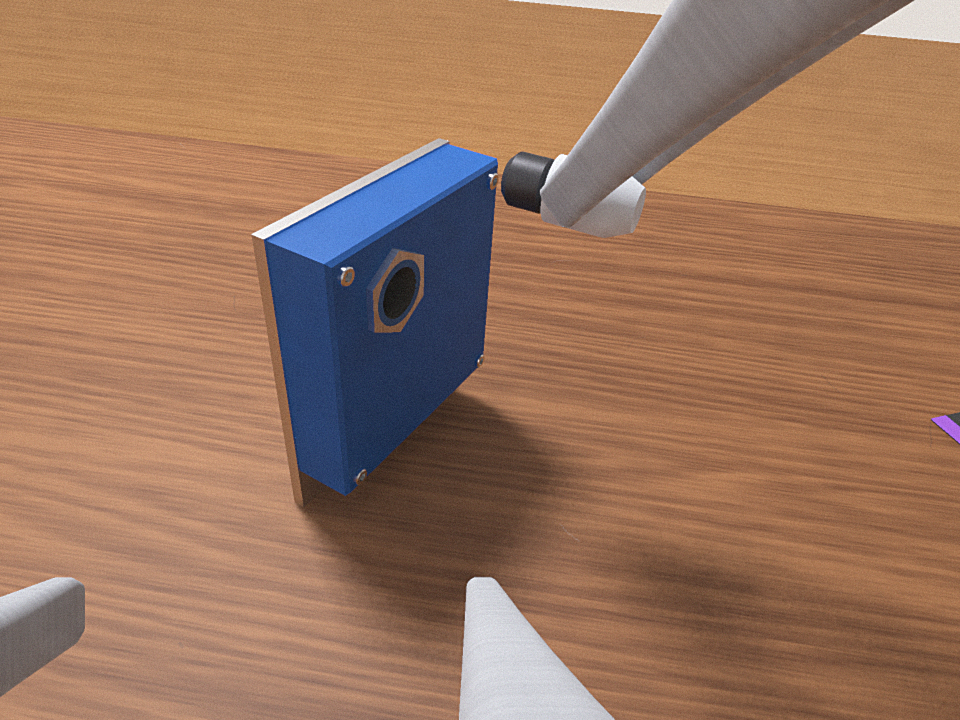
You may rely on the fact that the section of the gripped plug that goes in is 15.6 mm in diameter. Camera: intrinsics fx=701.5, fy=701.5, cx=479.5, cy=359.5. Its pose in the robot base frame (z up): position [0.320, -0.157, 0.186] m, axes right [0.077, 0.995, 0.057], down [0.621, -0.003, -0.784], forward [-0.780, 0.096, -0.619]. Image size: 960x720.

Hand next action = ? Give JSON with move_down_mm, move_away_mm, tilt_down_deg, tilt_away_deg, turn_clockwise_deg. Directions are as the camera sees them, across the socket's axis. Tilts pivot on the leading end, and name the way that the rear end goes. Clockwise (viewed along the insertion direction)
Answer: {"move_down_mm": 41.6, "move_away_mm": -12.9, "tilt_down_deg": 3, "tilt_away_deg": -5, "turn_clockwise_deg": 0}
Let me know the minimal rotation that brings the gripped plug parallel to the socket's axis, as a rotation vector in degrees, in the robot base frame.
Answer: [0, 0, -6]
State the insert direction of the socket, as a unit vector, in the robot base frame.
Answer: [-0.59, -0.81, 0.00]
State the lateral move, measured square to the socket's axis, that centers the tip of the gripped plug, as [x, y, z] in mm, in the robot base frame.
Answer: [26.9, -19.4, -28.3]
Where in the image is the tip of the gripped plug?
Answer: (508, 176)
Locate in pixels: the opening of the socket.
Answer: (399, 293)
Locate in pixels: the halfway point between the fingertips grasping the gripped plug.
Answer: (582, 196)
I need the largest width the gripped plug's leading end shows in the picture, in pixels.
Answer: 39
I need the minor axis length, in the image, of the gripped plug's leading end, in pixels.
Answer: 13
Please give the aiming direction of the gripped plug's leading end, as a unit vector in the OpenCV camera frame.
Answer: [-0.90, -0.32, 0.30]
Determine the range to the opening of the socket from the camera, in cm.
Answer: 20.5 cm
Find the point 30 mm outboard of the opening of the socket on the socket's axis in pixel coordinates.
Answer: (488, 328)
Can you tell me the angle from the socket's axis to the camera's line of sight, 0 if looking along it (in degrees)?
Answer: 60
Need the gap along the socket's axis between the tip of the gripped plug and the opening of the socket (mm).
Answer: 15
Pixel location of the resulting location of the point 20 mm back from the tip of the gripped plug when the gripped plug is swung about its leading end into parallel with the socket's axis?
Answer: (571, 195)
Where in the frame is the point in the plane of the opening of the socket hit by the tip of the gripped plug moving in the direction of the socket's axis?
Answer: (465, 163)
